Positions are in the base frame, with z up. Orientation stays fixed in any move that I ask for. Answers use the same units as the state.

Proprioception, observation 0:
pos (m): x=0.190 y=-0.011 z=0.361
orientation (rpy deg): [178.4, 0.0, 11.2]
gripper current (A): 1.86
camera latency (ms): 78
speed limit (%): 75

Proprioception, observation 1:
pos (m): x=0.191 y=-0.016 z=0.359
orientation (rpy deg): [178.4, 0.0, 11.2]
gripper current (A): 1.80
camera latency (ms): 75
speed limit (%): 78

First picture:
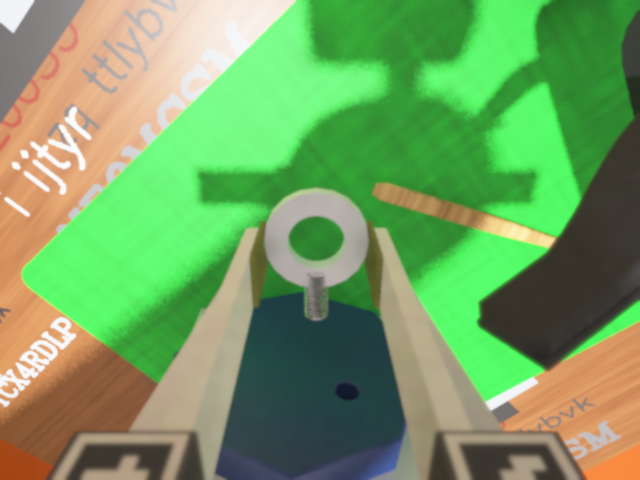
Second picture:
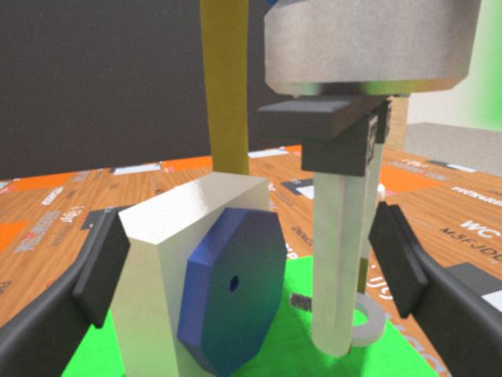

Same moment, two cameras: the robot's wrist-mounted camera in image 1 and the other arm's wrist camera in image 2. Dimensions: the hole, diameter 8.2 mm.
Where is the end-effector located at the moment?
x=0.191 y=-0.016 z=0.359
